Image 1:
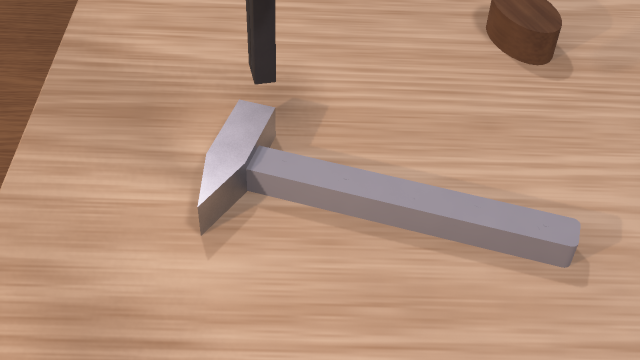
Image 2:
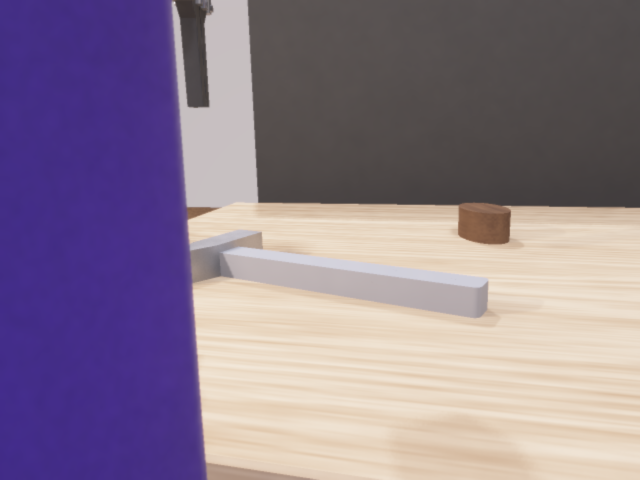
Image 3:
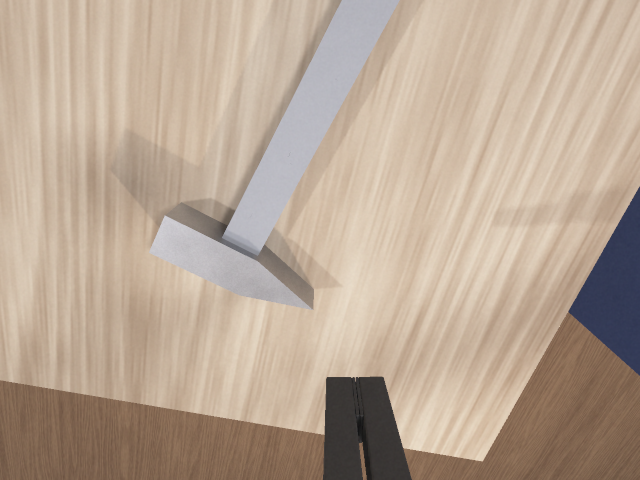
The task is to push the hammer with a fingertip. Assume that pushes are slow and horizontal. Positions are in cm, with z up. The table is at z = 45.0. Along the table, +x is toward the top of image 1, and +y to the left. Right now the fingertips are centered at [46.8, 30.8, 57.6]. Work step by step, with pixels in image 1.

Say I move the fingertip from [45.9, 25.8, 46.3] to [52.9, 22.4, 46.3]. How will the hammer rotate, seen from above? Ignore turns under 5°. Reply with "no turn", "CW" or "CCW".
Center of mass: [255, 162]
Path: [354, 244] to [404, 160]
Looking along the push, its line passes 8.3 cm right of the center of mass.
Pushing on the right turns it counterclockwise.
Answer: CCW
